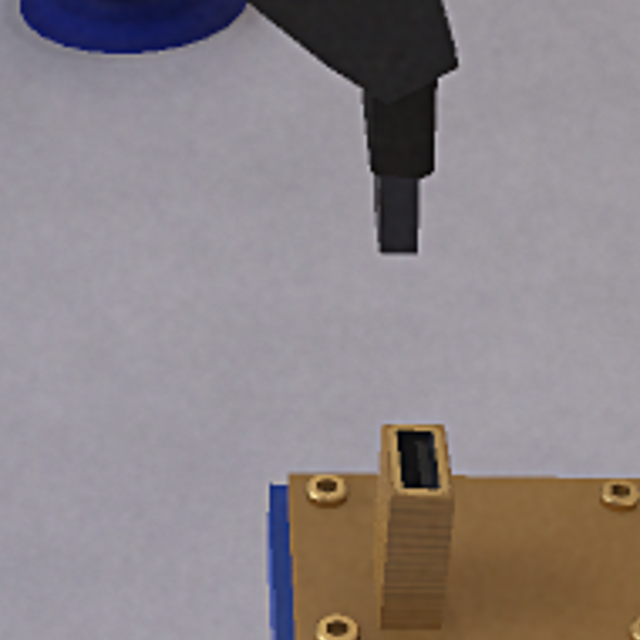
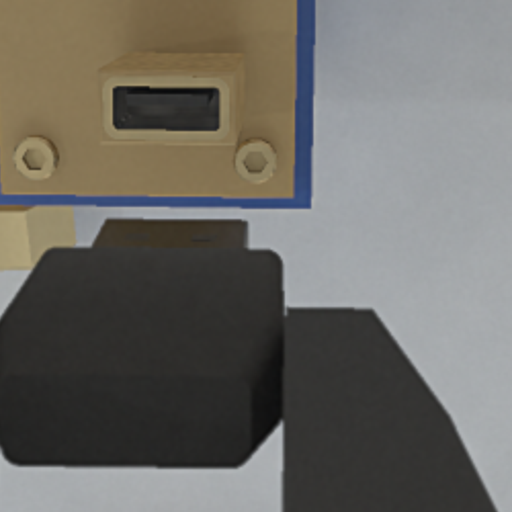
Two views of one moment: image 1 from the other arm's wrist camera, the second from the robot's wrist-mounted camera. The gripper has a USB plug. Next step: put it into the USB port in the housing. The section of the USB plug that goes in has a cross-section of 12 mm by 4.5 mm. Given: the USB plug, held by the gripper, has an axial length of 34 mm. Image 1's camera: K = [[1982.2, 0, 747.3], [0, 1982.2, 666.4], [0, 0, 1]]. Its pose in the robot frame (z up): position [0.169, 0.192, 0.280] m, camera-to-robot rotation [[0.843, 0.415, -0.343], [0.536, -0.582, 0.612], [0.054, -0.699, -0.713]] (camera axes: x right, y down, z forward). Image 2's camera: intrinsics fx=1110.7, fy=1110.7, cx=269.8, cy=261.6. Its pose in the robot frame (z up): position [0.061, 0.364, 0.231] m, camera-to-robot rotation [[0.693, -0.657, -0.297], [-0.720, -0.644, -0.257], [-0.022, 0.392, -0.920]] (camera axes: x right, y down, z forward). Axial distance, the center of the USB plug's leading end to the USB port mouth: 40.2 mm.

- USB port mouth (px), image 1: [418, 459]
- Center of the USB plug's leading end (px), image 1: [395, 226]
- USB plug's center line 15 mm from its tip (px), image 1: [397, 115]
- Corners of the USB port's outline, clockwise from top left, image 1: [395, 430], [433, 431], [440, 489], [402, 489]
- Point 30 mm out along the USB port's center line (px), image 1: [434, 274]
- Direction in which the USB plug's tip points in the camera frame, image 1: [-0.15, 0.69, 0.70]
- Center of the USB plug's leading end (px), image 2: [177, 244]
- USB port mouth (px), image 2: [166, 108]
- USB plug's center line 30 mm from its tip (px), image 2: [133, 393]
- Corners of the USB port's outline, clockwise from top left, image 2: [112, 86], [220, 87], [220, 131], [113, 129]
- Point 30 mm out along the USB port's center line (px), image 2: [129, 152]
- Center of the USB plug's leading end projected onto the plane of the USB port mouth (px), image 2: [211, 158]
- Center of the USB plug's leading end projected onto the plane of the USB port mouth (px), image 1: [376, 483]

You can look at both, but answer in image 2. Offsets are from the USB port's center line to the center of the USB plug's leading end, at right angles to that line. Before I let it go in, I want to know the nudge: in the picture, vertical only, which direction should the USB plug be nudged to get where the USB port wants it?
Up

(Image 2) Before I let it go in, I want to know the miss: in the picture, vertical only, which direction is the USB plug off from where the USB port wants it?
Down

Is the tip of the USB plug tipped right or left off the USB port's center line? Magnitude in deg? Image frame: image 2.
Left, 1°

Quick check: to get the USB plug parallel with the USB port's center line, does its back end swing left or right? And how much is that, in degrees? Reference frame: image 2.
Left, 1°

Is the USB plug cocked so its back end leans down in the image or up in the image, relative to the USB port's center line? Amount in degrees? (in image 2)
Down, 2°

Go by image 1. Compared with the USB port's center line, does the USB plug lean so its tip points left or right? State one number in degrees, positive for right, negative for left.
2

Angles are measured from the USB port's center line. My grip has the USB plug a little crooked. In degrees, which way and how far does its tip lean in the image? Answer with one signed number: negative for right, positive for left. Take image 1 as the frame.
-2°

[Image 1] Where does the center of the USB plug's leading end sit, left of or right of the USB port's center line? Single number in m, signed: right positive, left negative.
-0.0052

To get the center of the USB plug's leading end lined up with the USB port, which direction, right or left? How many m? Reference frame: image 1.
Right, 0.0052 m
